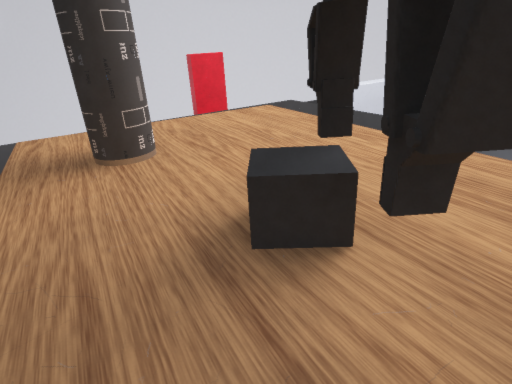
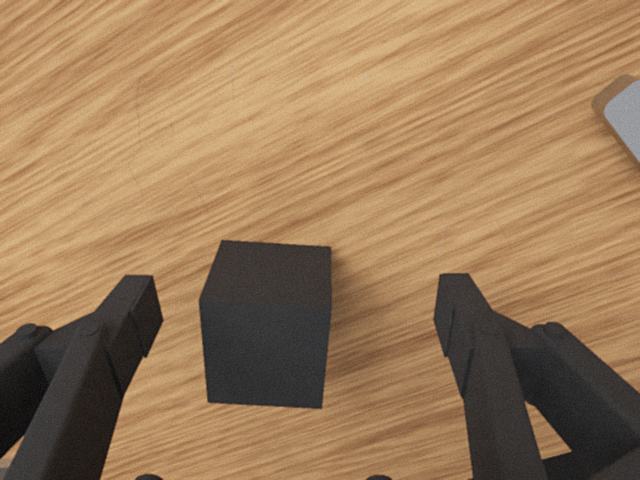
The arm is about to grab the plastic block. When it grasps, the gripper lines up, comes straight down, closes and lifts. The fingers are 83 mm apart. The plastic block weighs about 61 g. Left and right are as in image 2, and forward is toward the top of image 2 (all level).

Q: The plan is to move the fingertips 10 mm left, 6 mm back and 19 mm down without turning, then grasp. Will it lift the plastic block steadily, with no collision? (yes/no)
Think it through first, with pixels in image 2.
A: Open fingertips: (149, 277) and (392, 276)
Their height above the table: 18 mm
Way in: clear.
The fingers overlap it by 18 mm from their tips.
Width at the pads: 41 mm
Once gripped, the pads press on it head-on.
Weight: about 61 g
Center of mass: (270, 322), 20 mm horizontally from the middle of where it's gripped
The pads can hold that.
Answer: yes
